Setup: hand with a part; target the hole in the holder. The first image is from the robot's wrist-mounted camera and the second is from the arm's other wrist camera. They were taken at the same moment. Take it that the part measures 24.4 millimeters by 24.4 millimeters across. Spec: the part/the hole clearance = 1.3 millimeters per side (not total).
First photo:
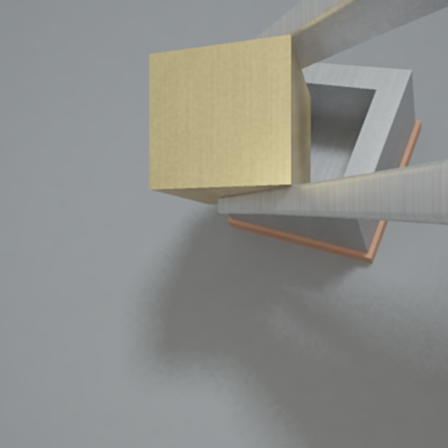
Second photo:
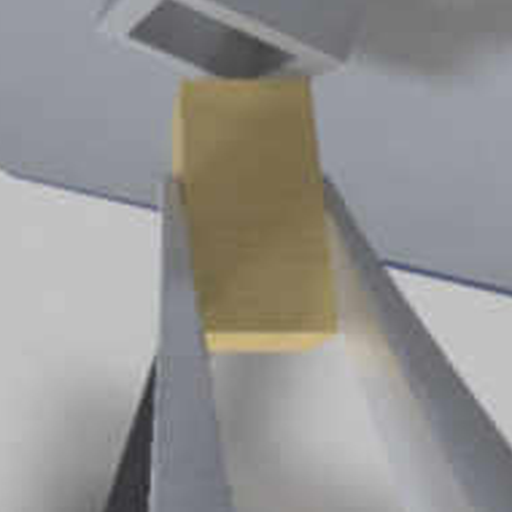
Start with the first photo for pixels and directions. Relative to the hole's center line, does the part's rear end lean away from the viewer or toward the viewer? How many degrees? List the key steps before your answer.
Leading end at (258,153)
30 mm back along its center line: (234,131)
If it were straight, that would be at (219,83)
The difference has a component of 43.1 px toward the viewer
At about 4.0 px/mm, that's 43.1 / 4.0 = 10.8 mm
Its rear end leans asin(10.8 / 30) = 21° that way, so its leading end points away from the viewer
Answer: 21° toward
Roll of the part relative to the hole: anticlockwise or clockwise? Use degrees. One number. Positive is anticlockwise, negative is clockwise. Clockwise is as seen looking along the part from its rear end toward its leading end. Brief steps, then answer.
Across its leading end, its midline runs from (258,103) to (258,203)
Matched to the hole, that would run from (272,104) to (243,201)
So it's rolled about 17° anticlockwise
Answer: 17
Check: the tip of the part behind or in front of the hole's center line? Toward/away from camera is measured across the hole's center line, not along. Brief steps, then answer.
The first photo: leading end at (258,153), hole at (302,130)
The second photo: leading end at (236,104), hole at (207,45)
Let g be the gap along the axis, d the offset away from the first photo's camera, and s the offset to the right in the first photo
s ≈ -11.7 mm
In the first photo it looks -1.1 mm out along the axis: 0.54 g + 0.84 d + 0.06 s = -1.1
In the second photo it looks 9.3 mm out along the axis: 0.93 g + 0.15 d - 0.32 s = 9.3
Solving: g = 6.8 mm, d = -4.8 mm
Answer: In front
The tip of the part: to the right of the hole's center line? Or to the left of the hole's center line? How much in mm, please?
11.7 mm left
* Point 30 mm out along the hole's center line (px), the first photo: (274,58)
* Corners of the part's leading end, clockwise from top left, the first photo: (208,108), (310,98), (310,201), (208,204)
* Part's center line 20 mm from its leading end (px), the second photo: (243,202)
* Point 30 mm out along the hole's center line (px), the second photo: (156,190)
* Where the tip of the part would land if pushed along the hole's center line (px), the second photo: (245,74)
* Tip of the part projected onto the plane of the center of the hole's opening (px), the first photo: (264,165)
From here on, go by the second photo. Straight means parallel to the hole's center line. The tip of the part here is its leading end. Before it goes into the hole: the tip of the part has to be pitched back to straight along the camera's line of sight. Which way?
Toward the lens
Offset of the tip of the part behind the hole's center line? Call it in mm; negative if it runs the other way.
8.8
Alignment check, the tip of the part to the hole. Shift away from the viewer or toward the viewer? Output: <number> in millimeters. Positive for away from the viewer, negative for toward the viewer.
-8.8
